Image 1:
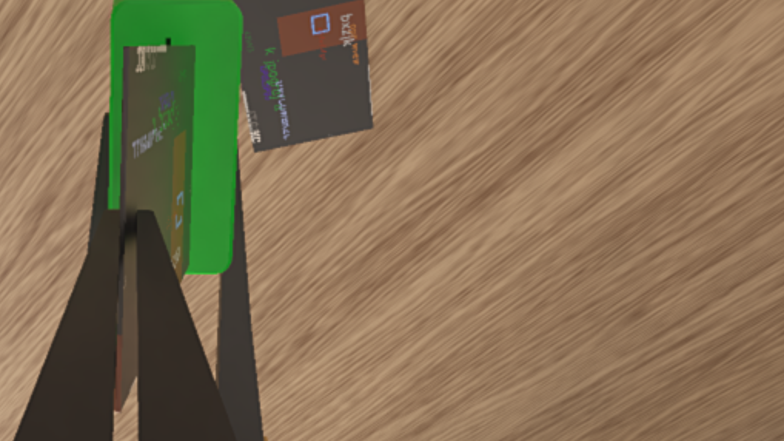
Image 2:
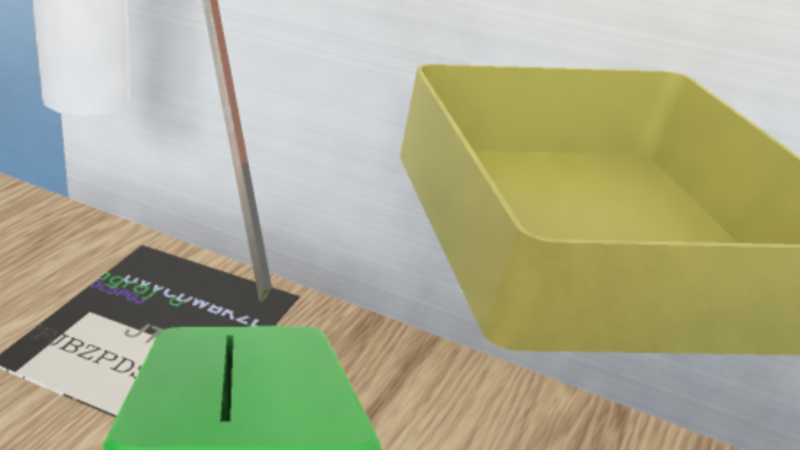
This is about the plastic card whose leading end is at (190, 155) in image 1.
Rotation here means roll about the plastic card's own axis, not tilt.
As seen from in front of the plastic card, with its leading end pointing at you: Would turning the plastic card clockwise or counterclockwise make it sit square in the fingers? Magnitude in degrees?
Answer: 1 degree clockwise
